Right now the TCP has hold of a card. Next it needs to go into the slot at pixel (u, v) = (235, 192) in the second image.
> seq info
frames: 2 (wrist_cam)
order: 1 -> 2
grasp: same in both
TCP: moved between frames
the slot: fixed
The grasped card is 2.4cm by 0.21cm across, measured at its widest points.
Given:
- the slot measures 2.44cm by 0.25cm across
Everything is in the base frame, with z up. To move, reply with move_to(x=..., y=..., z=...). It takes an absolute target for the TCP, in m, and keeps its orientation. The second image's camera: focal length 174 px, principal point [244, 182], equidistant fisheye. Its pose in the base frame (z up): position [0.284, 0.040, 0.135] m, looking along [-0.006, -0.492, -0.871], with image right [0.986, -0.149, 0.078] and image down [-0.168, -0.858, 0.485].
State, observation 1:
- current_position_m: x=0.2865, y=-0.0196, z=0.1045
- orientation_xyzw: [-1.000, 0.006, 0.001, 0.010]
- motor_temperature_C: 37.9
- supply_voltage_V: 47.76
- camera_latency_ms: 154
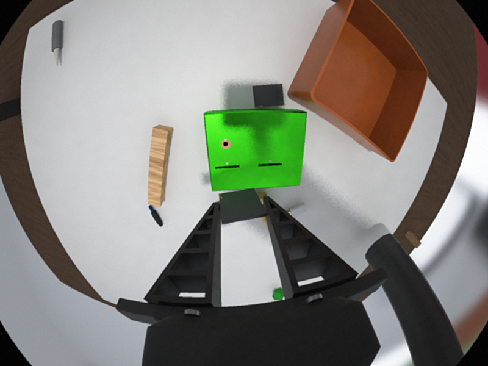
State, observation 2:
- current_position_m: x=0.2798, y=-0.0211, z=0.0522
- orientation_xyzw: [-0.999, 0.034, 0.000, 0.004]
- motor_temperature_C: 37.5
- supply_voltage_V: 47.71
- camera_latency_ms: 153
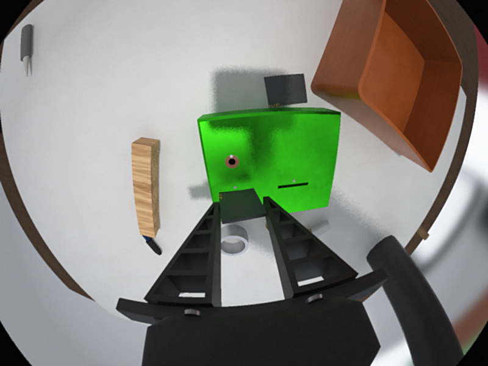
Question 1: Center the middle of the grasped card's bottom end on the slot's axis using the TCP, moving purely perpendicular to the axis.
move_to(x=0.2788, y=-0.0260, z=0.0522)
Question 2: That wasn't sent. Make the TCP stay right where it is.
move_to(x=0.2798, y=-0.0211, z=0.0522)
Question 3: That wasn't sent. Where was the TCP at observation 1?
x=0.2865, y=-0.0196, z=0.1045
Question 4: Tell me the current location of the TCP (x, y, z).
x=0.2798, y=-0.0211, z=0.0522
